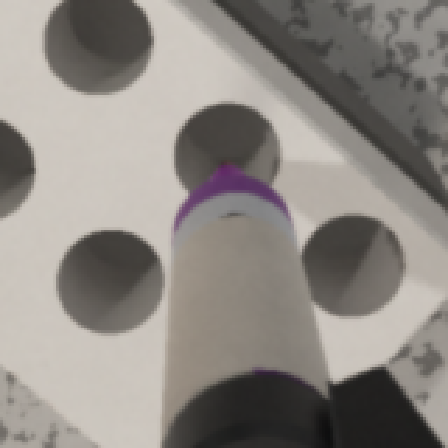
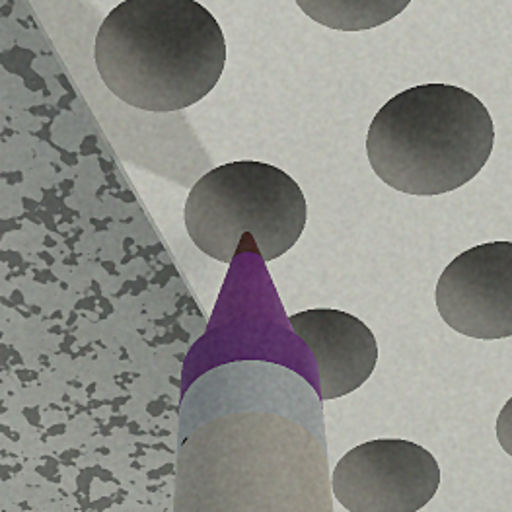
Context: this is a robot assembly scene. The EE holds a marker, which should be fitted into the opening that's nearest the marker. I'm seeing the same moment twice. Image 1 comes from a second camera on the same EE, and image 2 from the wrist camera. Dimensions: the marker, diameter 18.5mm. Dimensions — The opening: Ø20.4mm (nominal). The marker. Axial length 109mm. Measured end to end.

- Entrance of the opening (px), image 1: (227, 155)
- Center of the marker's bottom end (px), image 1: (226, 165)
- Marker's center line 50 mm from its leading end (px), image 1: (236, 270)
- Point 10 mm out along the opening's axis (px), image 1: (226, 171)
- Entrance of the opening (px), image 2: (245, 214)
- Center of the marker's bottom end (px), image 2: (247, 236)
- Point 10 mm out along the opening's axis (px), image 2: (248, 247)
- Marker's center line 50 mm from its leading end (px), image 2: (251, 449)
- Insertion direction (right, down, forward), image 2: [0.01, -0.46, 0.89]
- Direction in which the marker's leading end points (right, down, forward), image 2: [0.05, -0.44, 0.89]
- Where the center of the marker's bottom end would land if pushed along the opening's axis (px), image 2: (245, 214)
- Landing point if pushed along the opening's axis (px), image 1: (227, 155)

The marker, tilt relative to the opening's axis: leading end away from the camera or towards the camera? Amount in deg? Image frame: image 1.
Towards, 0.2°

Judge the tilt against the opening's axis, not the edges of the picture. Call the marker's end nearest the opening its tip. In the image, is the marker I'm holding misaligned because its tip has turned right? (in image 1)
No

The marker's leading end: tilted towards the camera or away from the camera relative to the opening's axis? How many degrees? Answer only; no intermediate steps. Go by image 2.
Away, 1.2°
